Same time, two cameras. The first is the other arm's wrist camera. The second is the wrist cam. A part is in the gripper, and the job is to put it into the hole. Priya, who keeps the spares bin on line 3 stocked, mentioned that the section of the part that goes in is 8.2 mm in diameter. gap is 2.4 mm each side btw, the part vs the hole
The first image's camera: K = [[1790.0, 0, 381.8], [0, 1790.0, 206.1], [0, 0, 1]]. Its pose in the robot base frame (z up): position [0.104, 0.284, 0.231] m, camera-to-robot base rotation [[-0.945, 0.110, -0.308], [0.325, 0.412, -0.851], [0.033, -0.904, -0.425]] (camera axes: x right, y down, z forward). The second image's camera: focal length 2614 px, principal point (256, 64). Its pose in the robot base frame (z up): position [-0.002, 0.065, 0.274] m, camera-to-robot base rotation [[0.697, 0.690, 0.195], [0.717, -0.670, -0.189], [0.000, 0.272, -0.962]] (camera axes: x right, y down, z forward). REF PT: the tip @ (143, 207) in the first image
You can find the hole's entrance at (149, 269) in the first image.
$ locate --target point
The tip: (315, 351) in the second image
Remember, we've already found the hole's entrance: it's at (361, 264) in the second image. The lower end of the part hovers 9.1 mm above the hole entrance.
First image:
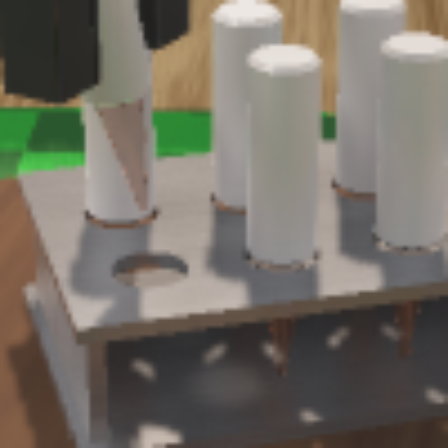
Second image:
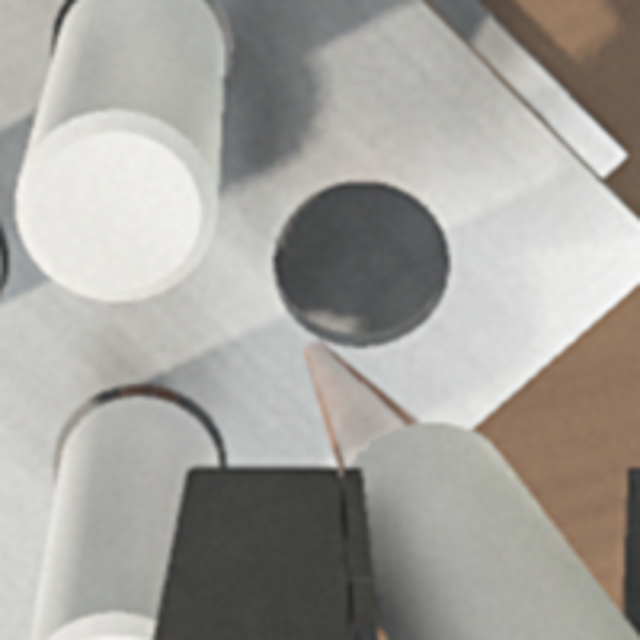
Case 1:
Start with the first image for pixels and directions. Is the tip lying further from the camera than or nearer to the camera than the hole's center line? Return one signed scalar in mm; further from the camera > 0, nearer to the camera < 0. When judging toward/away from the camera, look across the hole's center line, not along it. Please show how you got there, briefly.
The first image: tip at (143, 207), hole at (149, 269)
The second image: tip at (315, 351), hole at (361, 264)
Let g be the gap along the axis, d the offset away from the first image's camera, and s the offset to the right in the first image
s ≈ -0.7 mm
In the first image it looks 10.2 mm out along the axis: 0.89 g + 0.46 d = 10.2
In the second image it looks -3.9 mm across the axis (right is positive): -0.9 d - 0.44 s = -3.9
Solving: g = 9.0 mm, d = 4.7 mm
Final answer: 4.7
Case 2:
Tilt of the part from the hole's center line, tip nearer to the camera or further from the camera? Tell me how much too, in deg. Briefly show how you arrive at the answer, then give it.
If it were straight, the part would be seen about 65° from end-on
It's seen about 54° from end-on
Its rear end leans 65 - 54 = 11° nearer to the camera, so its tip points further from the camera
Final answer: 11 degrees further
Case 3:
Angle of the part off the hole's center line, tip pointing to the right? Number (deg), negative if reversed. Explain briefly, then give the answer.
Tip at (143, 207)
30 mm back along its center line: (108, 54)
If it were straight, that would be at (139, 36)
The difference has a component of 31.3 px to the left
At about 6.46 px/mm, that's 31.3 / 6.46 = 4.8 mm
Its rear end leans asin(4.8 / 30) = 9° that way, so its tip points to the right
Final answer: 9
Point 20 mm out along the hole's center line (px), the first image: (146, 158)
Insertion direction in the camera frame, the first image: [-0.03, 0.90, 0.43]
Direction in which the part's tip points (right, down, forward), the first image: [0.10, 0.79, 0.60]
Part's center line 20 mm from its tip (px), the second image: (400, 477)
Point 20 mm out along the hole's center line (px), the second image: (373, 370)
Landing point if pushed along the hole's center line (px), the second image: (312, 304)
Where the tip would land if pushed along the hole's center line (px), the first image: (145, 257)
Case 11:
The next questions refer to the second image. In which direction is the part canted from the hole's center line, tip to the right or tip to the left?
Left
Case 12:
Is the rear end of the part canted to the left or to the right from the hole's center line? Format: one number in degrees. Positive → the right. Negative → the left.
14
